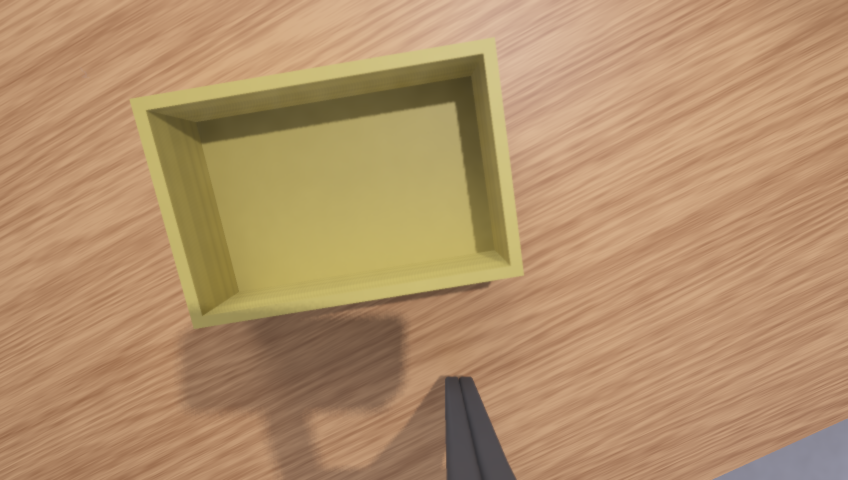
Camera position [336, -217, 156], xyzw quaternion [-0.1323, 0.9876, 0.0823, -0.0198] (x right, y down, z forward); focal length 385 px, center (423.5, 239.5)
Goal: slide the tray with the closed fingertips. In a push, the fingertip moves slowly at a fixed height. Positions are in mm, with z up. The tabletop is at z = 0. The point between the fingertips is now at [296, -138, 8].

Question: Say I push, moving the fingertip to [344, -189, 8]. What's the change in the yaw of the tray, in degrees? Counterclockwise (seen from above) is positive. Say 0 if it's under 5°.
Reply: 0

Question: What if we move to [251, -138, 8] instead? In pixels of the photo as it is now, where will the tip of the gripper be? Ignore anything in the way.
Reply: [559, 410]

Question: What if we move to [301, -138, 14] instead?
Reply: [447, 391]
